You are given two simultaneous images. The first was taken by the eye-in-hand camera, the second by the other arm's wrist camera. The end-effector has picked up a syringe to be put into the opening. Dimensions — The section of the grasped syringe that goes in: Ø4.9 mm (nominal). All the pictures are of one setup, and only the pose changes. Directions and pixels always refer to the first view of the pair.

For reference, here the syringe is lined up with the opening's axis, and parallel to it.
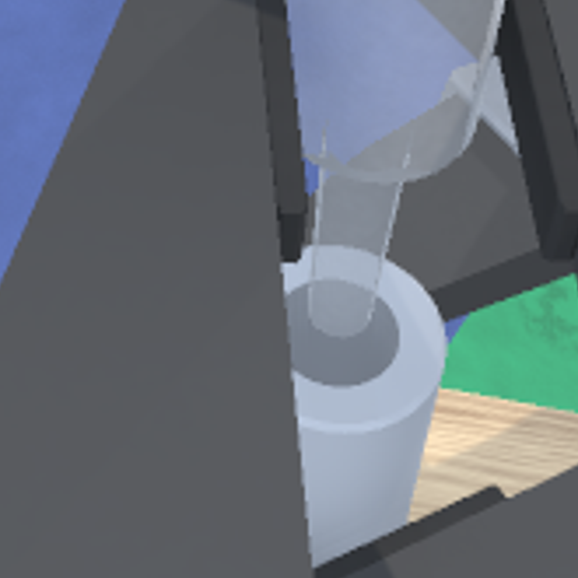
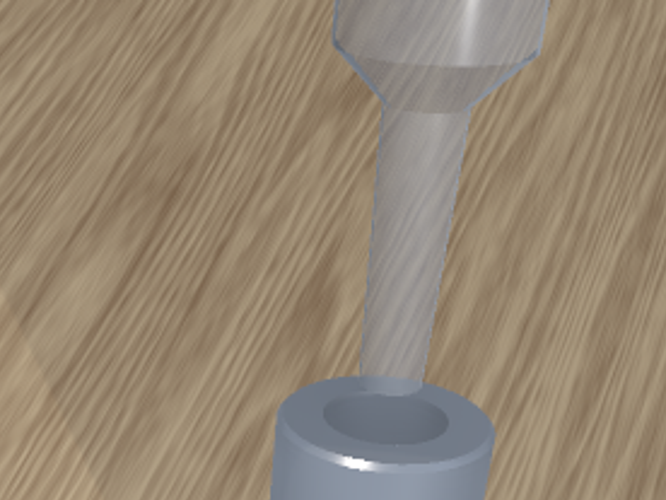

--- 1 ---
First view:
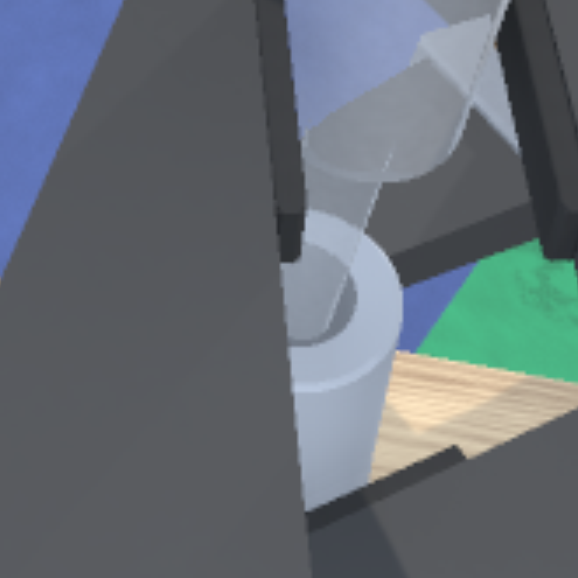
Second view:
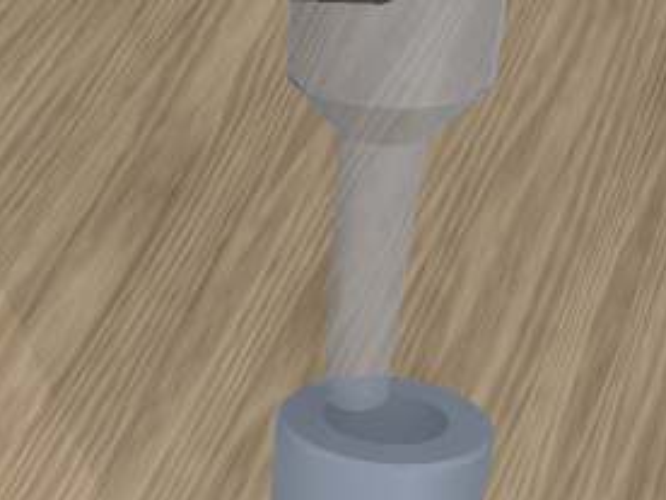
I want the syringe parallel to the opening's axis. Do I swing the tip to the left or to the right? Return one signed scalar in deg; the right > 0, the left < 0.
5

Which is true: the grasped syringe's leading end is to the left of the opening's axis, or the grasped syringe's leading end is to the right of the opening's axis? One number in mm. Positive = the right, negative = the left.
1

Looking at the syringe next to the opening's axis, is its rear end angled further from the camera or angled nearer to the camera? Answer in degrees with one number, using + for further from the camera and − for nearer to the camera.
2

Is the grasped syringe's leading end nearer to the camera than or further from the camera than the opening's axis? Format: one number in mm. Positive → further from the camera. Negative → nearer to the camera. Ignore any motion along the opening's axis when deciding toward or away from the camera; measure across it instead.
-2
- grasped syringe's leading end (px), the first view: (299,312)
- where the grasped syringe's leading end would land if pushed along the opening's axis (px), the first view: (298,321)
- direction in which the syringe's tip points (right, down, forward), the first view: [-0.09, 0.71, 0.70]

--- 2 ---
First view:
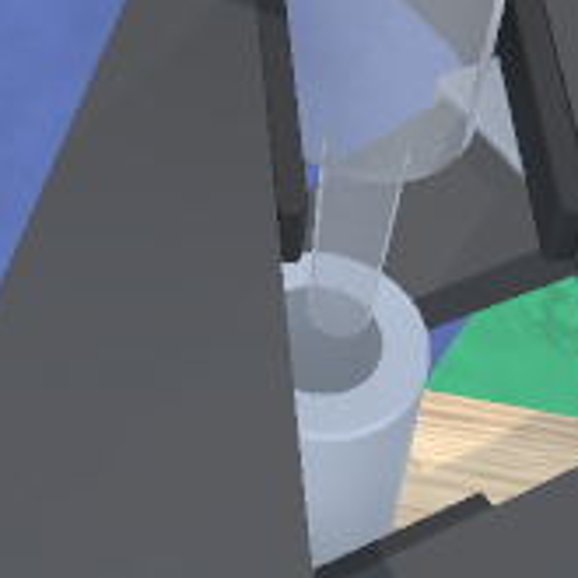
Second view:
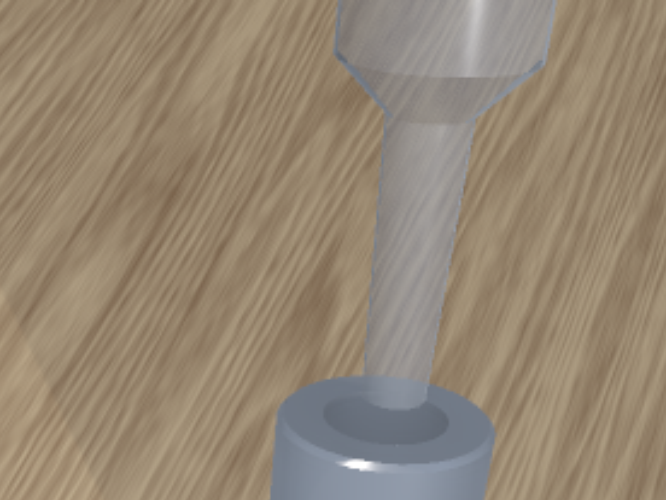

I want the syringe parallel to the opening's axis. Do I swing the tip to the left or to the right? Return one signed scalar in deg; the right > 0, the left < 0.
0

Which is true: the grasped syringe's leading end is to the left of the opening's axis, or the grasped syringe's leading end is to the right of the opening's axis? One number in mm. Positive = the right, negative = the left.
1

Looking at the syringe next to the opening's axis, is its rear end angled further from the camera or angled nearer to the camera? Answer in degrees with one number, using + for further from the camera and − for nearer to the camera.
0

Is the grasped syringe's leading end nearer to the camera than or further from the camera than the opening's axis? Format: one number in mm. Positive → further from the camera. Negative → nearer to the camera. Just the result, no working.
1
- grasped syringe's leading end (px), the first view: (339,310)
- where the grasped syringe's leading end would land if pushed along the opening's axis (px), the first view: (336,329)
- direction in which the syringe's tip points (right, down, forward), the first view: [0.00, 0.70, 0.71]

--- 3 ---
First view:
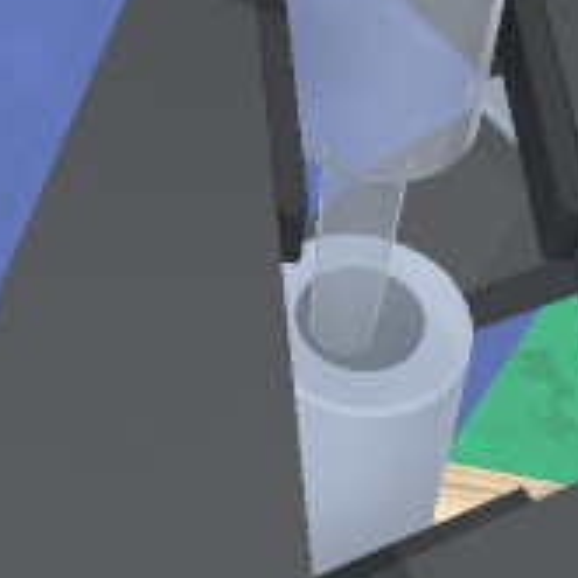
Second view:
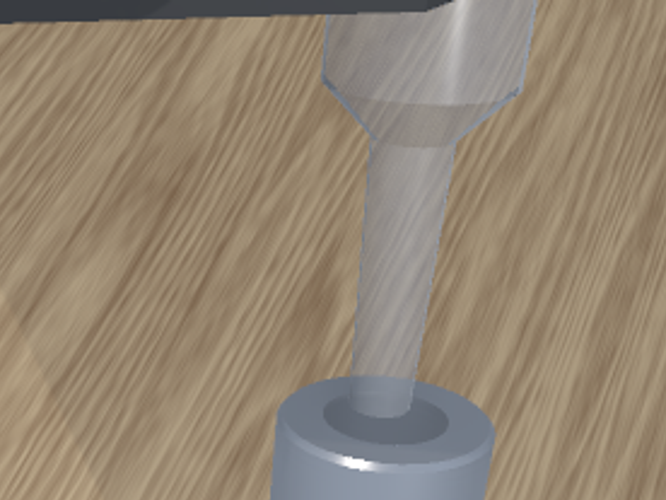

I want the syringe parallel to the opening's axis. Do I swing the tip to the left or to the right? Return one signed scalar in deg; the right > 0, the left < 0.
0

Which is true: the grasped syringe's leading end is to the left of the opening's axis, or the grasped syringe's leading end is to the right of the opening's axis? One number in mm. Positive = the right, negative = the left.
-1

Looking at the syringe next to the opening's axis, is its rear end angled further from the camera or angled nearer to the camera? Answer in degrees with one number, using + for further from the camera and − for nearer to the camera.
0

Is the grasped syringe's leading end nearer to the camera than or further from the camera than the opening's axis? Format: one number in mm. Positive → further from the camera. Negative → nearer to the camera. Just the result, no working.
-1
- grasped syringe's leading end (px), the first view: (341,328)
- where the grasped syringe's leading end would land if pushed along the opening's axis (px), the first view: (341,330)
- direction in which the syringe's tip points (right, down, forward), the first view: [0.00, 0.74, 0.67]

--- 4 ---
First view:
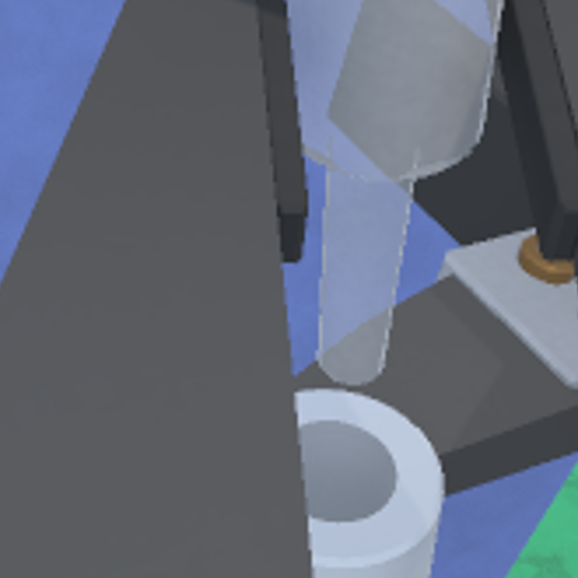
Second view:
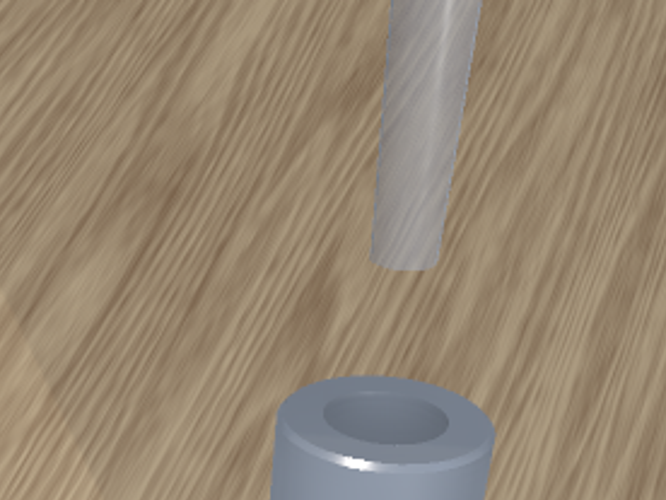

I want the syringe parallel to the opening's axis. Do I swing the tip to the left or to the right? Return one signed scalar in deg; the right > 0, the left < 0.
0

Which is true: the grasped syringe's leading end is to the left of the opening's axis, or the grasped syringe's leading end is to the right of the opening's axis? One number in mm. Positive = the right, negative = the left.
0

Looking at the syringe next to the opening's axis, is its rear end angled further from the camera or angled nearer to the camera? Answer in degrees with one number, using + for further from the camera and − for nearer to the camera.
-1

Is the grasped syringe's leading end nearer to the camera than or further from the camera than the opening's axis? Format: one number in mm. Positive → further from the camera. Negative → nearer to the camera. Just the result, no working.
0
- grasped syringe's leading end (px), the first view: (350,359)
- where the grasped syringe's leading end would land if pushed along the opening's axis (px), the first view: (337,471)
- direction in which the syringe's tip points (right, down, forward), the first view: [0.01, 0.80, 0.59]

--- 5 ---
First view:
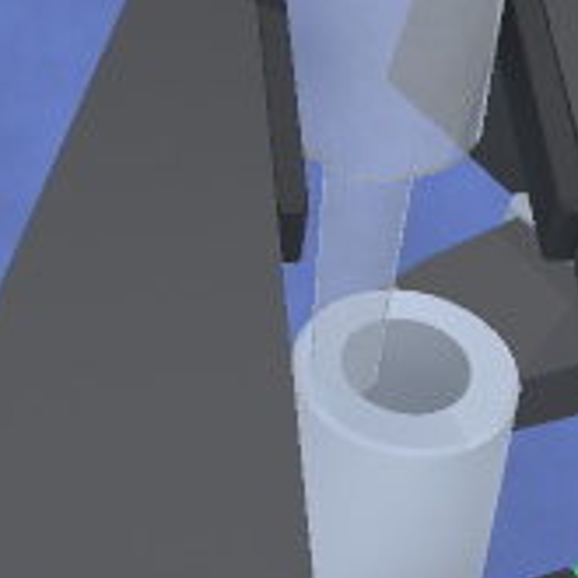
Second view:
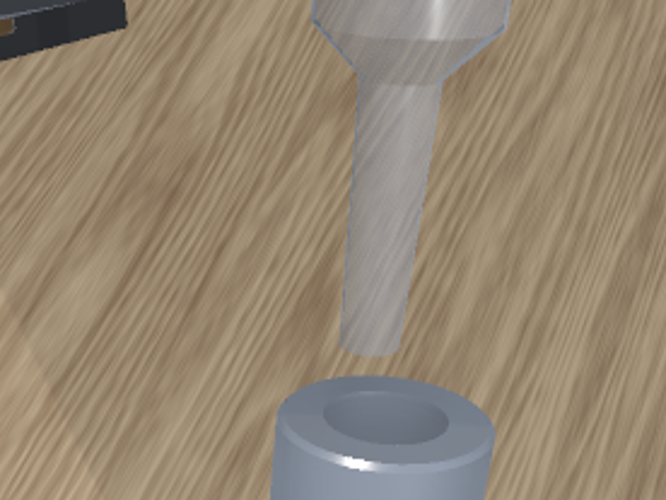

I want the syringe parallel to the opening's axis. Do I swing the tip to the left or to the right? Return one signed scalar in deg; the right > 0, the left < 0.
0

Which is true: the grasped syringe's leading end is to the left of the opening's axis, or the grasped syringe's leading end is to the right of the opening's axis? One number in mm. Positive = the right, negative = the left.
-4

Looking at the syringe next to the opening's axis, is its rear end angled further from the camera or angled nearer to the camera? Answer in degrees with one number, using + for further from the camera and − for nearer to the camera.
0

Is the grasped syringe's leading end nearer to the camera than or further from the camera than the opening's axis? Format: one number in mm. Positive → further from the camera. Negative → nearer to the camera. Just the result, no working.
-4
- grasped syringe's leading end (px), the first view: (343,371)
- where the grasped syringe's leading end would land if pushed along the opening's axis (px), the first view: (339,402)
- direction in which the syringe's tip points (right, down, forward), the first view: [-0.01, 0.83, 0.56]
